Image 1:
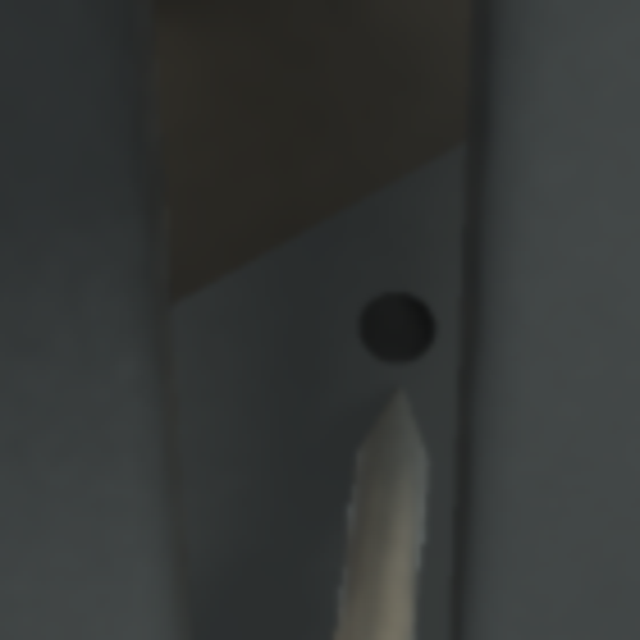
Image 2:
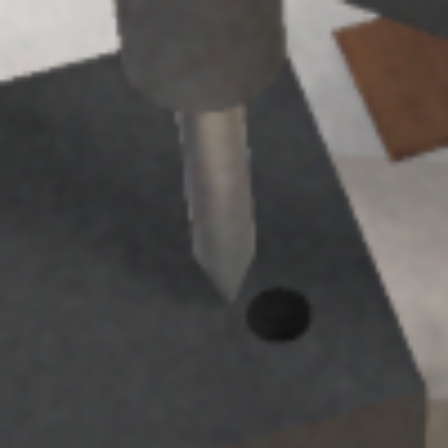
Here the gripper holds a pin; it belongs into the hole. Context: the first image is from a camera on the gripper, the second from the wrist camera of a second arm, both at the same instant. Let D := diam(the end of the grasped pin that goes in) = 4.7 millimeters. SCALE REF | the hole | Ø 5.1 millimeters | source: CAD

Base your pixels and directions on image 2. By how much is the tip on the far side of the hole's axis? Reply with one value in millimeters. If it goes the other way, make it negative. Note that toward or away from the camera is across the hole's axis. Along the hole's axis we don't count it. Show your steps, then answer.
Image 2: tip at (230, 299), hole at (278, 315)
Image 1: tip at (399, 393), hole at (397, 328)
Let g be the gap along the axis, d the offset away from image 2's camera, and s the offset to the right in image 2
s ≈ -3.7 mm
In image 2 it looks 1.4 mm out along the axis: 0.55 g + 0.83 d + 0.01 s = 1.4
In image 1 it looks 0.6 mm across the axis (right is positive): -0.93 d - 0.36 s = 0.6
Solving: g = 1.4 mm, d = 0.8 mm
So: +0.8
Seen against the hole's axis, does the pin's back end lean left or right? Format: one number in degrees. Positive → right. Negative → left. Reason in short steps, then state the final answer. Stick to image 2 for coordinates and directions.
Tip at (230, 299)
30 mm back along its center line: (204, 56)
If it were straight, that would be at (213, 57)
The difference has a component of 8.7 px left
At about 14.46 px/mm, that's 8.7 / 14.46 = 0.6 mm
Its back end leans asin(0.6 / 30) = 1° that way, so its tip points right
So: -1
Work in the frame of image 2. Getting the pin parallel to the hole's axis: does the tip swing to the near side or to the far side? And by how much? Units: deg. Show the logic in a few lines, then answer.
If it were straight, the pin would be seen about 34° from end-on
It's seen about 34° from end-on
Its back end leans 34 - 34 = 0°
So: 0°
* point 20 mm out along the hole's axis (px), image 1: (375, 530)
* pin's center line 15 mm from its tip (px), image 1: (383, 547)
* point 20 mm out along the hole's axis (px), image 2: (271, 161)
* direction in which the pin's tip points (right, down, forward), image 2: [-0.01, 0.56, 0.83]
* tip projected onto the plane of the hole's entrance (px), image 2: (230, 309)
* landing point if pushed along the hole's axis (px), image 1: (400, 379)
